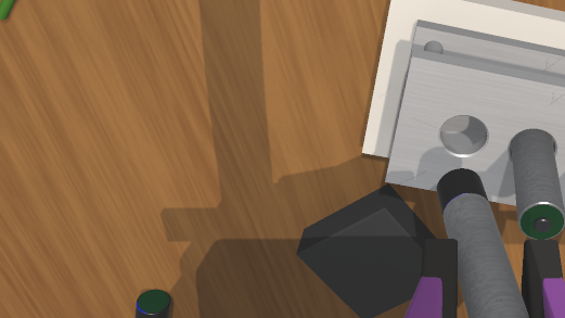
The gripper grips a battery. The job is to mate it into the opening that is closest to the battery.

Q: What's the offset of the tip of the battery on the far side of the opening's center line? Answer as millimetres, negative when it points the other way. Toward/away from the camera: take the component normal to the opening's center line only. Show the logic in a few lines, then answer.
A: Tip at [458, 186], opening at [463, 136]
Gap along the axis ≈ 17.4 mm
Pushed straight in, it lands at [460, 142]
Its miss has a component of 6.2 px farther from the camera
Scale that way ≈ 3.35 px/mm
Offset = 6.2 / 3.35 = 1.9 mm
Answer: 1.9

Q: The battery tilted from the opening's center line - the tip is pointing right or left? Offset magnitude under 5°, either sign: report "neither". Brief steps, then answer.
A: Tip at [458, 186]
30 mm back along its center line: [488, 283]
If it were straight, that would be at [456, 285]
The difference has a component of 31.7 px right
At about 5.27 px/mm, that's 31.7 / 5.27 = 6.0 mm
Its tail end leans asin(6.0 / 30) = 12° that way, so its tip points left
Answer: left

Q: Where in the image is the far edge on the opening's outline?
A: [463, 155]
